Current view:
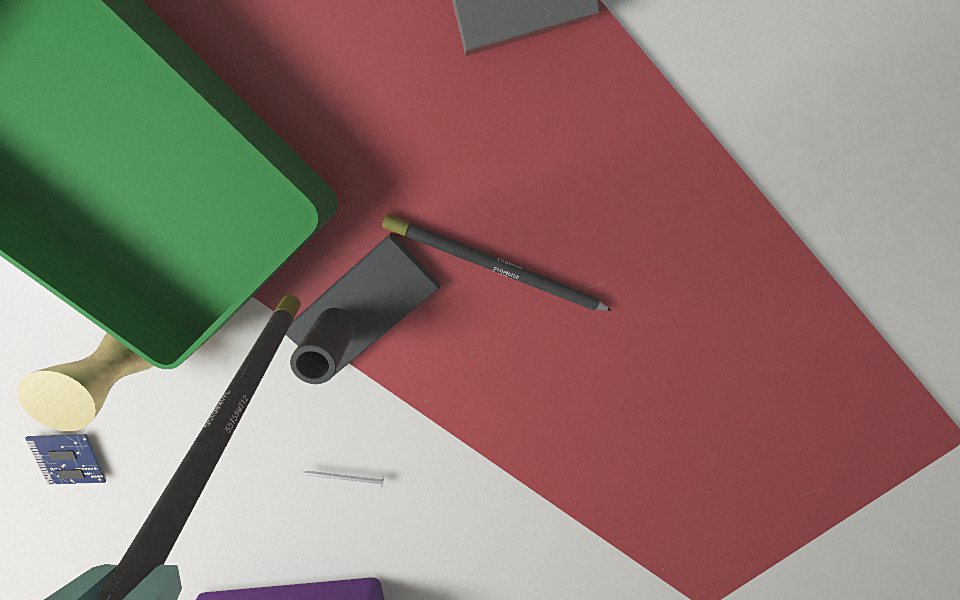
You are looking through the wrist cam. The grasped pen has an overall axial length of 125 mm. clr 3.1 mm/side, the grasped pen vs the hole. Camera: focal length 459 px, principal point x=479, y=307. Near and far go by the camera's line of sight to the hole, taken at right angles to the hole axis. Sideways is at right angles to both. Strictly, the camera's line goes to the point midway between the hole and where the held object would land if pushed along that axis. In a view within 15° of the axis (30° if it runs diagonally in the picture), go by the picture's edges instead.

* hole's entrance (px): x=312, y=365
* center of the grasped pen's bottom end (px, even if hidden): x=291, y=301
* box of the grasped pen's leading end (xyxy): [285, 295, 298, 307]
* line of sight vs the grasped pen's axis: 33°
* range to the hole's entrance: 21.3 cm
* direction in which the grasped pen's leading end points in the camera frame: [-0.08, -0.49, 0.87]
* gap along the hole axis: 7.3 mm
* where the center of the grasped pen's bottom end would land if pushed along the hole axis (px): x=298, y=294
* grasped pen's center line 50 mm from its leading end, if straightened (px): x=233, y=366

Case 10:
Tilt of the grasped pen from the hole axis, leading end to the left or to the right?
left

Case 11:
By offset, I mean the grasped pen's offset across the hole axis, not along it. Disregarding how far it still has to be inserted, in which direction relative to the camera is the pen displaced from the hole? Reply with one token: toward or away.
toward

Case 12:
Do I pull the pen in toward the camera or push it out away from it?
Push it out away from the camera, 24.9 mm.

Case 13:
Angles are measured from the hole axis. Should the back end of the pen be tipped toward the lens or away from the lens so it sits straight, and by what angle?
Toward the lens, 4°

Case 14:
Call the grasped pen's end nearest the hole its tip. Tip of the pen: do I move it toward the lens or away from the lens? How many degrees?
Away from the lens, 4°
